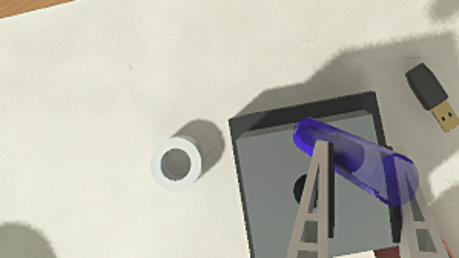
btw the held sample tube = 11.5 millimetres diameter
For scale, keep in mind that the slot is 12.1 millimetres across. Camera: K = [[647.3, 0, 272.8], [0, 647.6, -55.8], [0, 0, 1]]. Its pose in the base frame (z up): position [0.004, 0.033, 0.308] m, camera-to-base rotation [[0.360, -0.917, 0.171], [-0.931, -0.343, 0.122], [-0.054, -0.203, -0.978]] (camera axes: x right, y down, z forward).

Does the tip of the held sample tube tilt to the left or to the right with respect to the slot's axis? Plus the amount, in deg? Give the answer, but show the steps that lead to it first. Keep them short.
Tip at [308, 134]
50 mm back along its center line: [356, 159]
If it were straight, that would be at [308, 150]
The difference has a component of 48.6 px to the right
At about 3.76 px/mm, that's 48.6 / 3.76 = 12.9 mm
Its rear end leans asin(12.9 / 50) = 15° that way, so its tip points to the left
Answer: 15° left

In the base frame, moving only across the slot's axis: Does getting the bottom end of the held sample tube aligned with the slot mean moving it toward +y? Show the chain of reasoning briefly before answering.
Move to the right ≈ 0.3 mm, along [0.36, -0.93, 0.00]
Move toward the bottom of the picture ≈ 21.6 mm, along [-0.93, -0.36, 0.00]
y: 0.3 × -0.93 + 21.6 × -0.36 = -8.1 mm
Answer: No

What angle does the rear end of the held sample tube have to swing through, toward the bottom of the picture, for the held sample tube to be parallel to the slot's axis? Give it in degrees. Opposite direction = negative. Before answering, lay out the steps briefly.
Tip at [308, 134]
50 mm back along its center line: [356, 159]
If it were straight, that would be at [308, 150]
The difference has a component of 9.8 px toward the bottom of the picture
At about 3.92 px/mm, that's 9.8 / 3.92 = 2.5 mm
Its rear end leans asin(2.5 / 50) = 3° that way, so its tip points toward the top of the picture
Answer: -3

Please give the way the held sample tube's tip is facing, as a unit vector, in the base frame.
[-0.05, 0.26, -0.96]

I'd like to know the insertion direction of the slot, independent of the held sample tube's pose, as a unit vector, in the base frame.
[0.00, 0.00, -1.00]

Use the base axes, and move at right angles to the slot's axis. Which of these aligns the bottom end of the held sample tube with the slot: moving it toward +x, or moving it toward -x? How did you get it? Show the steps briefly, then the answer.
Move to the right ≈ 0.3 mm, along [0.36, -0.93, 0.00]
Move toward the bottom of the picture ≈ 21.6 mm, along [-0.93, -0.36, 0.00]
x: 0.3 × 0.36 + 21.6 × -0.93 = -20.0 mm
Answer: -x

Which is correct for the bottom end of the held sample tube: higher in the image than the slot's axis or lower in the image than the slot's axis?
Higher

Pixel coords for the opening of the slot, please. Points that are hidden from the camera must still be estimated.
[309, 191]

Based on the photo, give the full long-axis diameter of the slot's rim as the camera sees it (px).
35

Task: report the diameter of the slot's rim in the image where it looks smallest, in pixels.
33

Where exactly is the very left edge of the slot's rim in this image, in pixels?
[293, 190]

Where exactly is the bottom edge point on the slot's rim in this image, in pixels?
[310, 208]

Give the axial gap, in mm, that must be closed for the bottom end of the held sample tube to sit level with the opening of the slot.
Hard to tell from nearly end-on: probably 0 to 25 mm. A look from the side would help.

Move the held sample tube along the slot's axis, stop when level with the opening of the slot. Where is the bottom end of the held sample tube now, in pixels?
[308, 130]

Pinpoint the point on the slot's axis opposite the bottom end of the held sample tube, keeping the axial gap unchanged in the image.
[310, 201]
